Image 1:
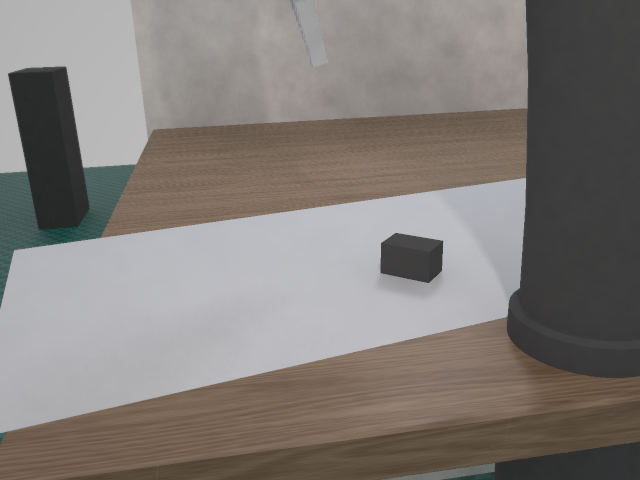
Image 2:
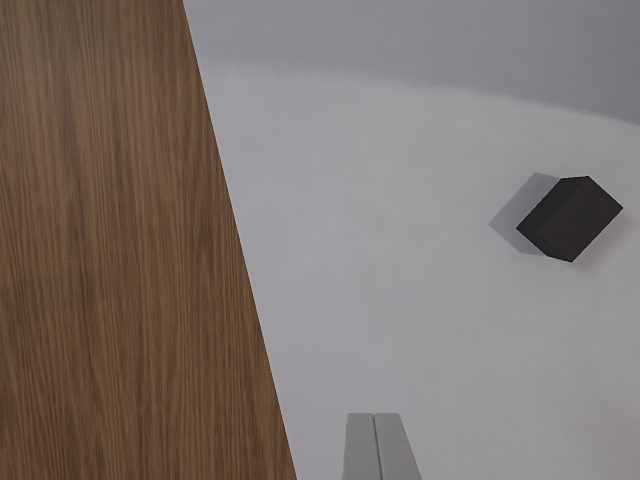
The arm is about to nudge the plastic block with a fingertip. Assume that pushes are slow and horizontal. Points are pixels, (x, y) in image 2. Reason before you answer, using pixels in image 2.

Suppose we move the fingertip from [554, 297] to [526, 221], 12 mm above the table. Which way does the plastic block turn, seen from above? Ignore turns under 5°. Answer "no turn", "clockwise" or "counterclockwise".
Center of mass: [566, 218]
Looking along the push, its line passes 21 mm left of the center of mass.
Pushing on the left turns it clockwise.
Answer: clockwise
